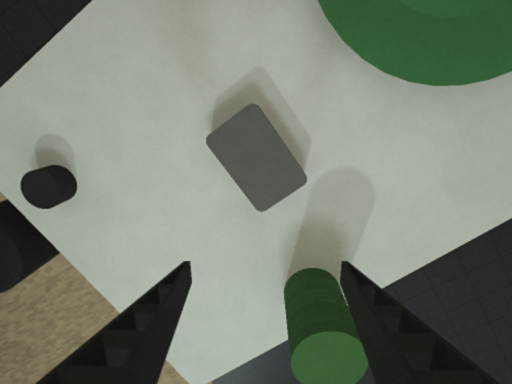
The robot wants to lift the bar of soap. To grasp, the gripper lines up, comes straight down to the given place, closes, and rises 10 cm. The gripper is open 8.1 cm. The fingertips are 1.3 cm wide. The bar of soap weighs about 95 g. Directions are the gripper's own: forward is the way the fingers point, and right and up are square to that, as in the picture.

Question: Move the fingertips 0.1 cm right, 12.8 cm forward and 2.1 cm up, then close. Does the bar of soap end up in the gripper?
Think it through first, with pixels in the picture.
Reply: Open fingertips: [222, 178] and [308, 177]
Their height above the table: 1.2 cm
Way in: clear.
The fingers overlap it by 1.3 cm from their tips.
Width at the pads: 6.9 cm
Once gripped, the pads press on it about 15° from head-on.
Weight: about 95 g
Center of mass: [257, 158], 2.1 cm horizontally from the middle of where it's gripped
The pads can hold that.
Answer: Yes.
